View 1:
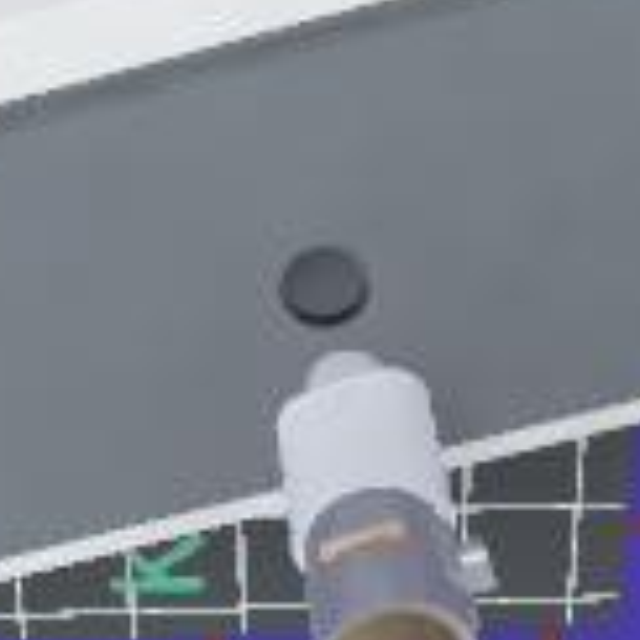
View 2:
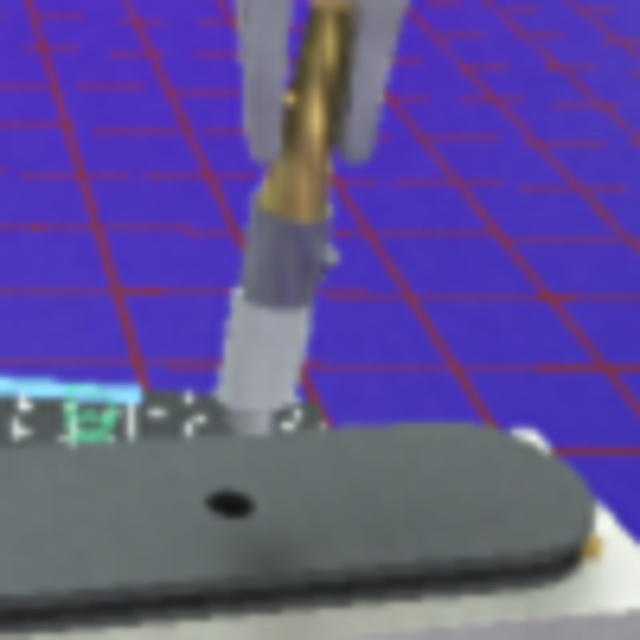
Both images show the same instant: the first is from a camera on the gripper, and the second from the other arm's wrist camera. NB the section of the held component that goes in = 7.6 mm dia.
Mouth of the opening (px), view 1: (325, 287)
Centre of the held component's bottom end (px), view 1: (347, 384)
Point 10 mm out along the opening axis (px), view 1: (330, 335)
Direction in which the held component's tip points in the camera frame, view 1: [-0.09, -0.60, 0.80]
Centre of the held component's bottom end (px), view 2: (250, 424)
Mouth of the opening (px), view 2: (230, 504)
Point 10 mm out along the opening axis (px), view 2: (237, 455)
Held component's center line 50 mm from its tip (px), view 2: (303, 148)
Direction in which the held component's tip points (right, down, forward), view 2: [-0.11, 0.82, 0.57]
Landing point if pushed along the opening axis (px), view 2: (237, 508)
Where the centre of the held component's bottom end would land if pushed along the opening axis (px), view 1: (336, 299)
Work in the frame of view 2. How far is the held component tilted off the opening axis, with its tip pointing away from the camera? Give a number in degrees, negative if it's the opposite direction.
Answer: 2
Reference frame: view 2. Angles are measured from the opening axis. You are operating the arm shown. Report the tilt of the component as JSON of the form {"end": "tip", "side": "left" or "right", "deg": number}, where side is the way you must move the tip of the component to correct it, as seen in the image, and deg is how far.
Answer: {"end": "tip", "side": "right", "deg": 2}
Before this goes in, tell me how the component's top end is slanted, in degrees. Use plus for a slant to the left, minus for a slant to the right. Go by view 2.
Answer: -2°
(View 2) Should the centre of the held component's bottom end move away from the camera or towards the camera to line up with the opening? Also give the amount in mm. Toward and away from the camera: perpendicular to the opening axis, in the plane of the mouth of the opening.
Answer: Away, 1 mm
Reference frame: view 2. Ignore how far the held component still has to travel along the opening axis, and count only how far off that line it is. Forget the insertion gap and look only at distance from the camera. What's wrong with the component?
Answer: Too close to the camera.
